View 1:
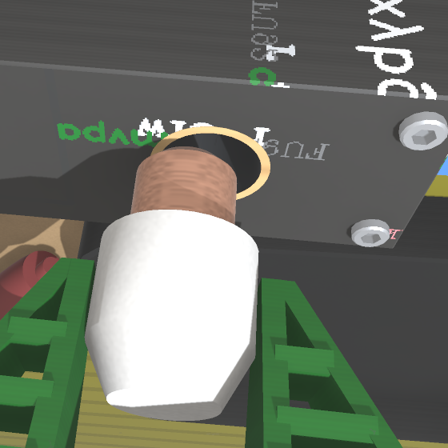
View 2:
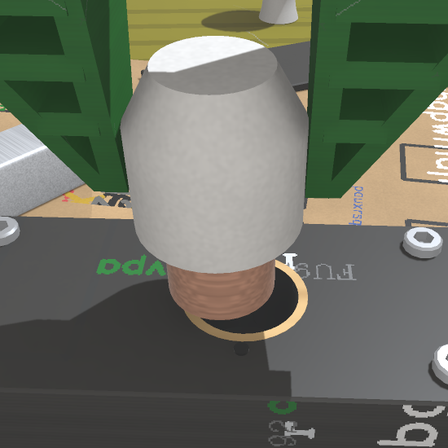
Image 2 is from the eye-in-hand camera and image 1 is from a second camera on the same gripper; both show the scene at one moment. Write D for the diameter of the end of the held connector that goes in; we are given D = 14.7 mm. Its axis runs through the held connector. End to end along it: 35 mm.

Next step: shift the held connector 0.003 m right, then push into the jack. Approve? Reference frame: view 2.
Not yet. Swing the held connector's rear end 3° away from the camera, pivoting on its tip. Then make that move, and push it straight in.
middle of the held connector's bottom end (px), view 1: (187, 167)
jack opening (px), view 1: (209, 167)
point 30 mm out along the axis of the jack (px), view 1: (195, 359)
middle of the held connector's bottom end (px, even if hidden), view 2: (222, 291)
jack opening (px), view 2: (244, 294)
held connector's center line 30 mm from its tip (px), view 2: (214, 104)
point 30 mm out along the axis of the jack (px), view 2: (244, 101)
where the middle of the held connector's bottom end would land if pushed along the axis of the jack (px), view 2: (222, 293)
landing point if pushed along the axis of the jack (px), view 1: (187, 165)
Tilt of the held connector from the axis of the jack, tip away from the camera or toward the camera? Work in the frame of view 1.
toward
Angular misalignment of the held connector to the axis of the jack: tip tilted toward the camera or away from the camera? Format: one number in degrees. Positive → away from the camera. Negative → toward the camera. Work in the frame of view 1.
-3
